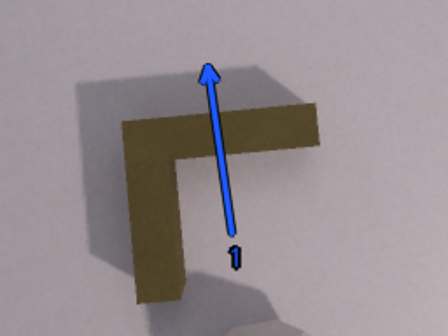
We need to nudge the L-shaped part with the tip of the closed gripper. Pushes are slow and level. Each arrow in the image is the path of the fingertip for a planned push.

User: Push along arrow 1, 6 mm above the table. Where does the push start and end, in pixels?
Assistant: From (232, 233) to (207, 67)

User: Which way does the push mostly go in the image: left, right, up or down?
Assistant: up

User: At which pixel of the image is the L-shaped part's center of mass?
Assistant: (194, 170)

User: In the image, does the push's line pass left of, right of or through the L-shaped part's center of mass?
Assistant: Right of it

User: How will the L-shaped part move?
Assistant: It slides, and turns counterclockwise by about 30° (seen from above).
